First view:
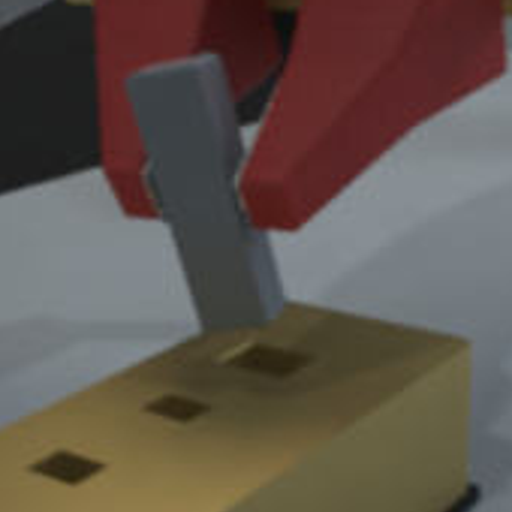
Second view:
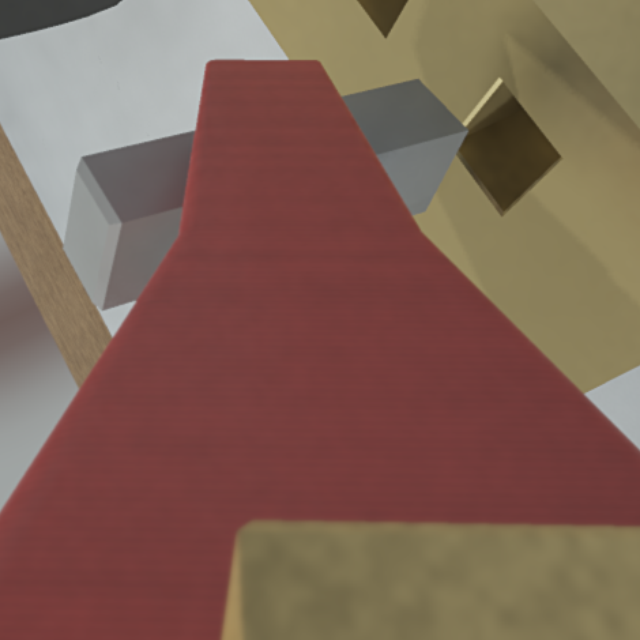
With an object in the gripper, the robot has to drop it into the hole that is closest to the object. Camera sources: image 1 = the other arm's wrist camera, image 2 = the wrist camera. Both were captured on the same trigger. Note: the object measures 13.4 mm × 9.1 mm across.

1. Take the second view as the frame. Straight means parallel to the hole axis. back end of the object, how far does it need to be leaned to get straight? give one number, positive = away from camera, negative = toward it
+9°
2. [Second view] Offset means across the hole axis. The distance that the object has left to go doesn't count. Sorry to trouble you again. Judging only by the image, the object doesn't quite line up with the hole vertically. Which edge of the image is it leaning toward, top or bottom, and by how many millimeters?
Top, 4.3 mm
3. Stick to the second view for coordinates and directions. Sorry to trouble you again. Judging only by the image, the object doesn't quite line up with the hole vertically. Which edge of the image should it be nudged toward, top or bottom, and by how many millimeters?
Bottom, 4.3 mm
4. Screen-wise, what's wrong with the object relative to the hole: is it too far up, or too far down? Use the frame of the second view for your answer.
It's too far up on the screen.
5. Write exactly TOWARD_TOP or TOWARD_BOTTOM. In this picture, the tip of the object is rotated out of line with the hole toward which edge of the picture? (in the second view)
TOWARD_BOTTOM
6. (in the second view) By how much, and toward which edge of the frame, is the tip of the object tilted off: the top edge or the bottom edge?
8° toward the bottom edge
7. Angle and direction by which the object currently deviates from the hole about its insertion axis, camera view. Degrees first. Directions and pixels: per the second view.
15° counterclockwise
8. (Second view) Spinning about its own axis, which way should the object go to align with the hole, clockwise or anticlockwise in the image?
It should go clockwise.
